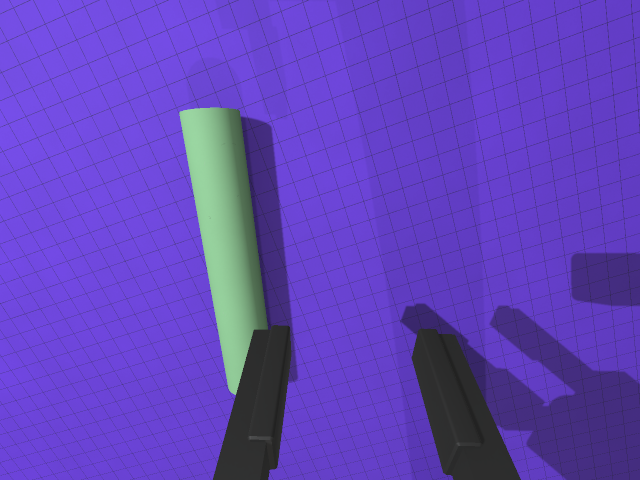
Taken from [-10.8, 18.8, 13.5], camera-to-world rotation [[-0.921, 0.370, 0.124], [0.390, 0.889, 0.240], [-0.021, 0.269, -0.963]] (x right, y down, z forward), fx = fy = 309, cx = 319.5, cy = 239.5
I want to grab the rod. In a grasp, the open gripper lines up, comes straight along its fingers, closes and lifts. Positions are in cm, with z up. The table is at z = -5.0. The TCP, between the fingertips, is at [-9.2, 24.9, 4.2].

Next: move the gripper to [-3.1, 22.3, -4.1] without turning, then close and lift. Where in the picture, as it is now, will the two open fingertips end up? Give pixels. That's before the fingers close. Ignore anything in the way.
[197, 258] and [266, 259]

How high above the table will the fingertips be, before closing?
0.9 cm

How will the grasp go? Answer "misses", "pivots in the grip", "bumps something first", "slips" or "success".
success
